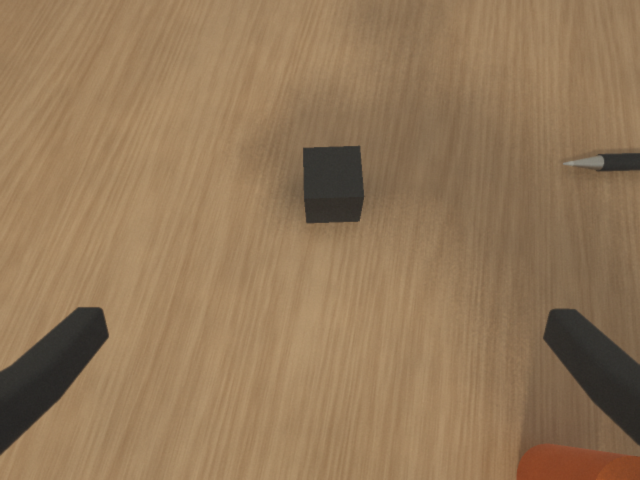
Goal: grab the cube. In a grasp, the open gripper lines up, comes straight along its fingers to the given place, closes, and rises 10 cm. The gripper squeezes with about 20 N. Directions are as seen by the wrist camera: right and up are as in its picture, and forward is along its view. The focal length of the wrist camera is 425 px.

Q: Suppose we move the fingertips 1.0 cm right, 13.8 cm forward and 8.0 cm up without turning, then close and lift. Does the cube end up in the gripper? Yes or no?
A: No

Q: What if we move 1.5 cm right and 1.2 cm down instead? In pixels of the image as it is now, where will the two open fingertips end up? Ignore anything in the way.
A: (167, 373) and (607, 376)
